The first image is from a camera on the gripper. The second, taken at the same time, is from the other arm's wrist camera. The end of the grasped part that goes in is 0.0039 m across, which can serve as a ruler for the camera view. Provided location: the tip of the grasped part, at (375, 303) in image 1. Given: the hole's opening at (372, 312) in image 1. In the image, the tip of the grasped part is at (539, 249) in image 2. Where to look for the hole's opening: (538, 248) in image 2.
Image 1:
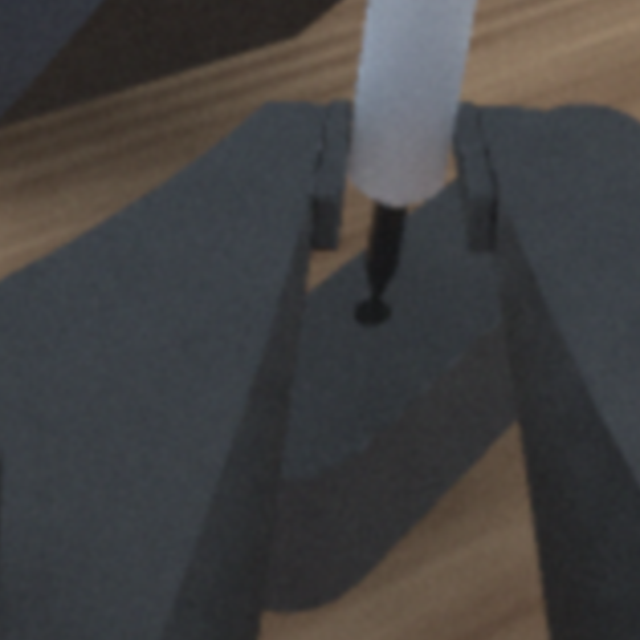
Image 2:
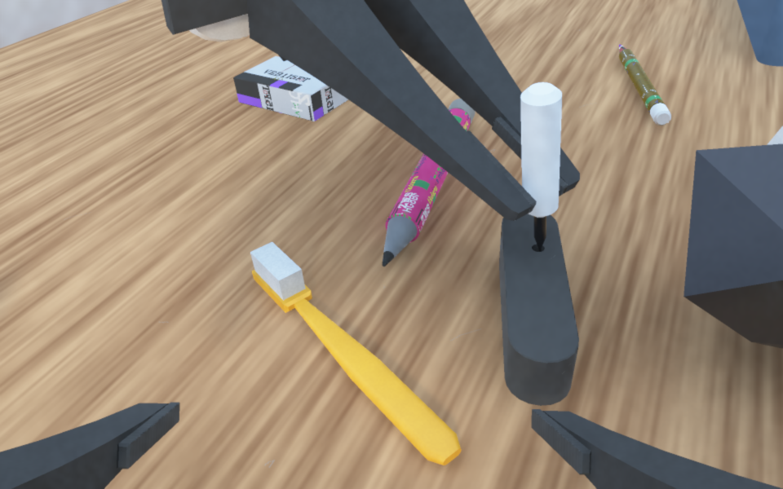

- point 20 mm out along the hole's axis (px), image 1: (371, 166)
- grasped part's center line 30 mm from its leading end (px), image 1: (409, 82)
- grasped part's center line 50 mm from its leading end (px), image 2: (541, 116)
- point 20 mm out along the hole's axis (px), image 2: (543, 197)
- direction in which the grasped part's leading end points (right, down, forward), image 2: [0.16, 0.73, 0.66]
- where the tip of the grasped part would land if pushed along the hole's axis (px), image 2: (539, 249)
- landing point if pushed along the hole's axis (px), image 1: (375, 305)
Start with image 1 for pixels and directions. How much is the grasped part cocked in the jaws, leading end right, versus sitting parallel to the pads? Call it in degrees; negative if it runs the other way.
-5
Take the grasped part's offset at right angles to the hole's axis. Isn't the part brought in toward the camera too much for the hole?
No
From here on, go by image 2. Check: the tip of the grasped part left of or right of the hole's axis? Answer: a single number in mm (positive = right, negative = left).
0.6
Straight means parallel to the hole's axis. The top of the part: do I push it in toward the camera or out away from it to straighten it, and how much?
Out away from the camera, 6 degrees
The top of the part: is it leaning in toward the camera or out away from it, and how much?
In toward the camera, 6 degrees
